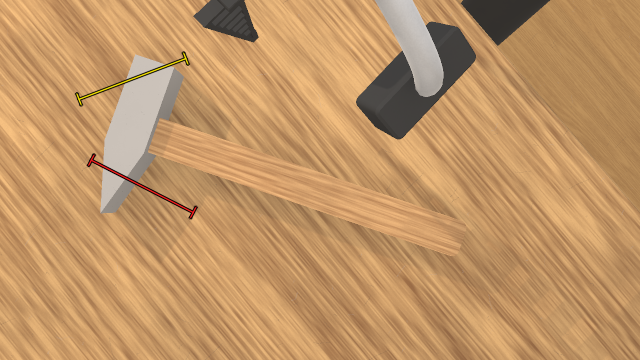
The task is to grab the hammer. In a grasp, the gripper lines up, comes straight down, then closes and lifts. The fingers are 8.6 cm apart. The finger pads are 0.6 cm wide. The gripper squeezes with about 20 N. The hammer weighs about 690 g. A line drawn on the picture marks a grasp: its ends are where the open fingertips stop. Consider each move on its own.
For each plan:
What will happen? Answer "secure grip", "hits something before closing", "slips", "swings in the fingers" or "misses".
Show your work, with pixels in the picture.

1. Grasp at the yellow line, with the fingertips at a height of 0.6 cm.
Open fingertips: [79, 99] and [185, 58]
Way in: clear.
The fingers overlap it by 2.4 cm from their tips.
They meet a corner or a slope.
That's too steep for friction to hold.
Answer: slips

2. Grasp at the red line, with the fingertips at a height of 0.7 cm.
Open fingertips: [91, 160] and [193, 212]
Way in: clear.
The fingers overlap it by 2.3 cm from their tips.
Width at the pads: 1.7 cm
Once gripped, the pads press on it about 15° from head-on.
Weight: about 690 g
Center of mass: [159, 132], 4.3 cm horizontally from the middle of where it's gripped
That's more twist than the pads can resist.
Answer: swings in the fingers
